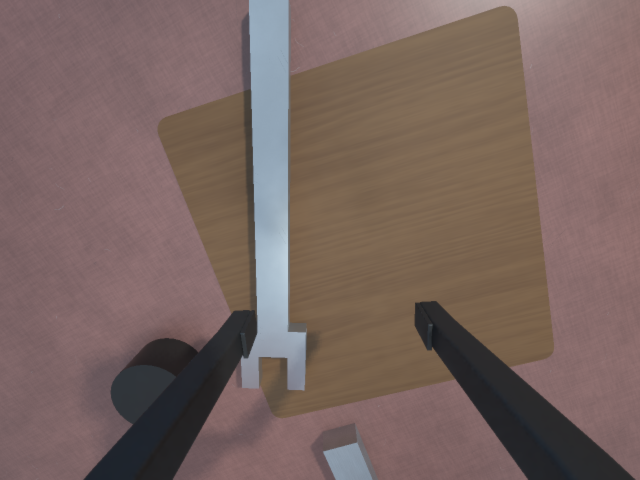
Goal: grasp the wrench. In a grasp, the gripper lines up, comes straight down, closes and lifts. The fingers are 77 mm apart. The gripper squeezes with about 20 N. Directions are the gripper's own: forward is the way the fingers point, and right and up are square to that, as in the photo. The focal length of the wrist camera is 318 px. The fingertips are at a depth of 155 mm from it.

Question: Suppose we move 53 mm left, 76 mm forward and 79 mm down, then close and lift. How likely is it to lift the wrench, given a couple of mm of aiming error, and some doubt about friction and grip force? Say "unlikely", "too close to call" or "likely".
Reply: unlikely

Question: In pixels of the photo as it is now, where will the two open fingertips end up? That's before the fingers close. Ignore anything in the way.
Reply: (221, 363) and (318, 359)
